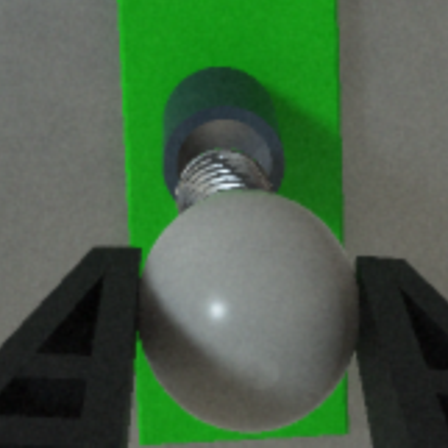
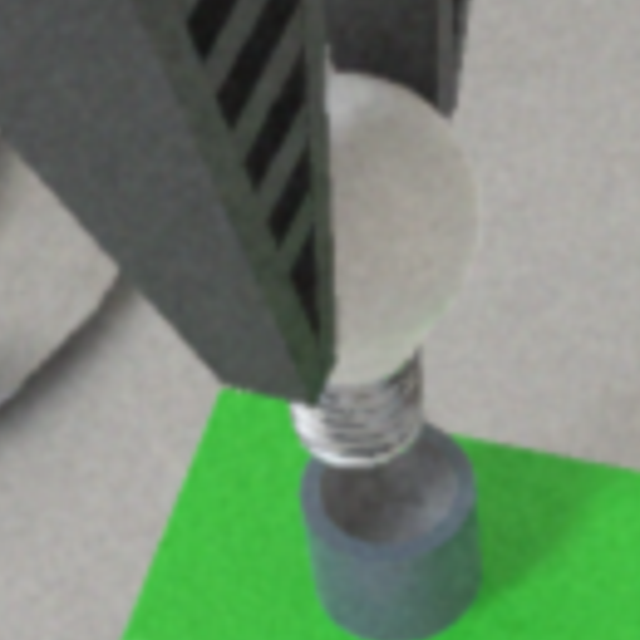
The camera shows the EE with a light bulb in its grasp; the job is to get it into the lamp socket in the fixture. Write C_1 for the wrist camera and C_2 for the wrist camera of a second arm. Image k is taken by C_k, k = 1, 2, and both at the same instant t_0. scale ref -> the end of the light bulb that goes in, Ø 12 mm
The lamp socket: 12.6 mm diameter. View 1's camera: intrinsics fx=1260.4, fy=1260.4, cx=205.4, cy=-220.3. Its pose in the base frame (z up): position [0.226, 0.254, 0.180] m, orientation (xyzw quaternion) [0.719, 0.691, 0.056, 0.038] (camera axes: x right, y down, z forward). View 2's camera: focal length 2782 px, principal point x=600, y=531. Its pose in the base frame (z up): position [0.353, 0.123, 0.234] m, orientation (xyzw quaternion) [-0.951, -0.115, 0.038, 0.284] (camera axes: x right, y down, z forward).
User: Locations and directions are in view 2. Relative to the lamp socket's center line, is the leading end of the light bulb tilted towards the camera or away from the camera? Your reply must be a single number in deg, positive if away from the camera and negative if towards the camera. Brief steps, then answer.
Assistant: If it were straight, the light bulb would be seen about 36° from end-on
It's seen about 39° from end-on
Its back end leans 39 - 36 = 3° away from the camera, so its leading end points towards the camera
Answer: -3
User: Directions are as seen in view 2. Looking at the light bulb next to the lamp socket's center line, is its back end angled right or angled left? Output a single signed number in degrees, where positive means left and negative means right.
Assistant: -2
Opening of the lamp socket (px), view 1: x=223, y=164
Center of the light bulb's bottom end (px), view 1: x=223, y=191
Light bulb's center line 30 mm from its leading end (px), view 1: x=252, y=329
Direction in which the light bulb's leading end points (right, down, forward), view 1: [-0.09, -0.14, 0.99]
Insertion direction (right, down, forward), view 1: [-0.03, -0.13, 0.99]
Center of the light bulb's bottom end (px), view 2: x=358, y=417
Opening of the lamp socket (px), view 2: x=387, y=487
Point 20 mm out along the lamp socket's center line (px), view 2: x=370, y=356
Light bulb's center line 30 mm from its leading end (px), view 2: x=337, y=182
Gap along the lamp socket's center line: 11.2 mm
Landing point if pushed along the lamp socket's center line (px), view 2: x=368, y=487
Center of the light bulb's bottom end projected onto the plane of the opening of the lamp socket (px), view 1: x=219, y=153
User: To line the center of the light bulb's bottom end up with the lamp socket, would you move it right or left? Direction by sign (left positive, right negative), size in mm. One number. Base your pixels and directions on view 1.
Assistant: -0.4
